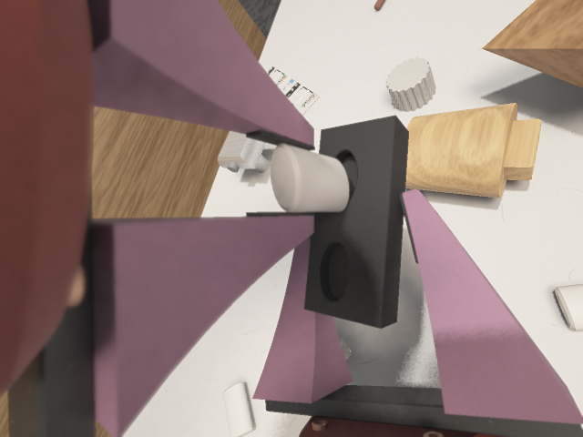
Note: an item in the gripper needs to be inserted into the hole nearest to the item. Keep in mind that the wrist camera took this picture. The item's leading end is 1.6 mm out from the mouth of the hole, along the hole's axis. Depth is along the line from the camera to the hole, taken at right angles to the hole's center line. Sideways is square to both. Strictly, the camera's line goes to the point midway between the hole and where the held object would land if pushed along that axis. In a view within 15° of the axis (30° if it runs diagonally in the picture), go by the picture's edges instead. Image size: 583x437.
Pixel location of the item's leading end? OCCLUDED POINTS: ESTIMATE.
(336, 184)

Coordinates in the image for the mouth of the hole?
(341, 178)

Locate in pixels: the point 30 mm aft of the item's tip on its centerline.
(287, 177)

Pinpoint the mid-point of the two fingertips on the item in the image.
(307, 181)

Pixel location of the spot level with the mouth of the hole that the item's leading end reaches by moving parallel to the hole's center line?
(338, 185)

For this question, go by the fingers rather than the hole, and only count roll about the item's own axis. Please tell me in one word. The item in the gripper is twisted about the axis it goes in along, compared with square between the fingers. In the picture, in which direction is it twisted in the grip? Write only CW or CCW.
CCW

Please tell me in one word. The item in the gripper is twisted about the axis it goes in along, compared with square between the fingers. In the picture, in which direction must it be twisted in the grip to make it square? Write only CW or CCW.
CW

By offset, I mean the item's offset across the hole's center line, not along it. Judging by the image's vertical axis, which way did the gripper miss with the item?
Down

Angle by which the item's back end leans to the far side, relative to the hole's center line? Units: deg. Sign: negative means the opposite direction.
-4.7

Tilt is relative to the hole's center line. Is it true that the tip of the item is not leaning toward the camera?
Yes

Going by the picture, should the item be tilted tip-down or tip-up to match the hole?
tip-down

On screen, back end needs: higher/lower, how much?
Higher, 8.0°

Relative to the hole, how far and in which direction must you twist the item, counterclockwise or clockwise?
Twist it 12.3° clockwise.
